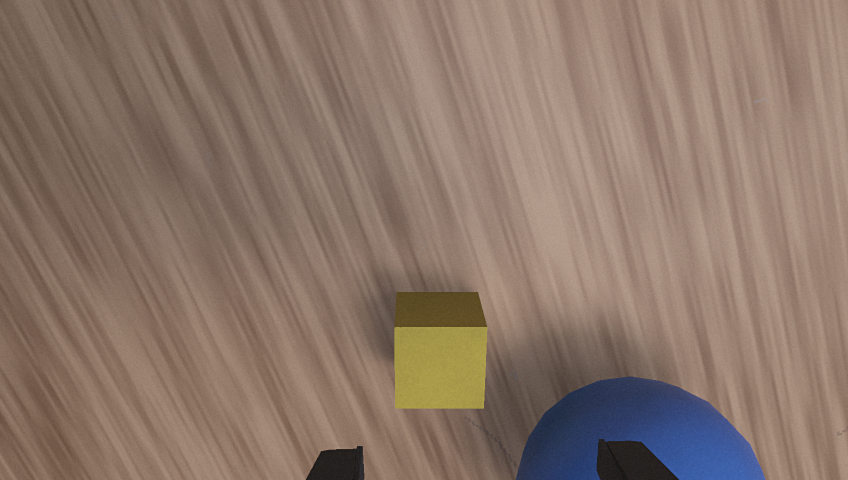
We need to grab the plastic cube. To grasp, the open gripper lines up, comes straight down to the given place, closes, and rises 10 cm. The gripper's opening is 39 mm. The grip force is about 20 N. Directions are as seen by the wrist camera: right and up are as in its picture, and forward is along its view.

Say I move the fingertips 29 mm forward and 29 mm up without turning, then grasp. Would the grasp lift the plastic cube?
No
